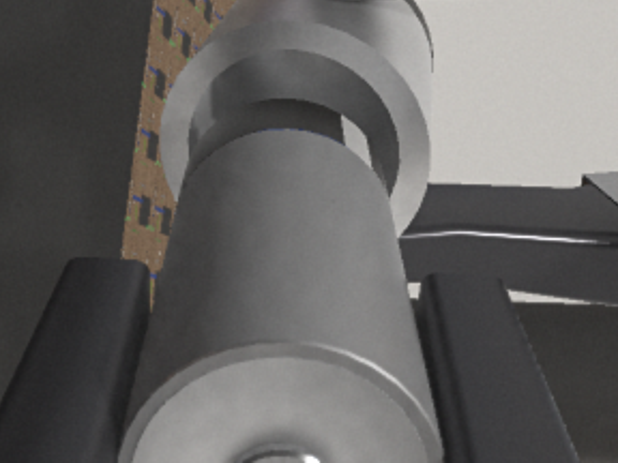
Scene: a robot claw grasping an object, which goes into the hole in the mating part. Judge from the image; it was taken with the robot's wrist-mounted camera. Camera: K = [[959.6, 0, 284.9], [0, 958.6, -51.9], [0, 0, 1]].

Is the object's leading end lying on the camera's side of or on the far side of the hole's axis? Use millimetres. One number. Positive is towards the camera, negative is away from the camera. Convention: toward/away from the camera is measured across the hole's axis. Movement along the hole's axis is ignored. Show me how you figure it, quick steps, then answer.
Tip at [283, 192], hole at [292, 151]
Gap along the axis ≈ 5.6 mm
Pushed straight in, it lands at [290, 173]
Its miss has a component of 20.9 px away from the camera
Scale that way ≈ 6.84 px/mm
Offset = 20.9 / 6.84 = 3.1 mm
Answer: -3.1
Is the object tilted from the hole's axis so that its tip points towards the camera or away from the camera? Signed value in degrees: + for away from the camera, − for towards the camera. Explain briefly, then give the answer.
Tip at [283, 192]
30 mm back along its center line: [282, 334]
If it were straight, that would be at [235, 332]
The difference has a component of 12.9 px towards the camera
At about 8.87 px/mm, that's 12.9 / 8.87 = 1.5 mm
Its back end leans asin(1.5 / 30) = 3° that way, so its tip points away from the camera
Answer: 3
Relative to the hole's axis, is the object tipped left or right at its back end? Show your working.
Tip at [283, 192]
30 mm back along its center line: [282, 334]
If it were straight, that would be at [235, 332]
The difference has a component of 44.6 px right
At about 10.27 px/mm, that's 44.6 / 10.27 = 4.3 mm
Its back end leans asin(4.3 / 30) = 8° that way, so its tip points left
Answer: Right
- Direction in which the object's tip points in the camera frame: [0.00, -0.21, 0.98]
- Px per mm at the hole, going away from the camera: 6.9
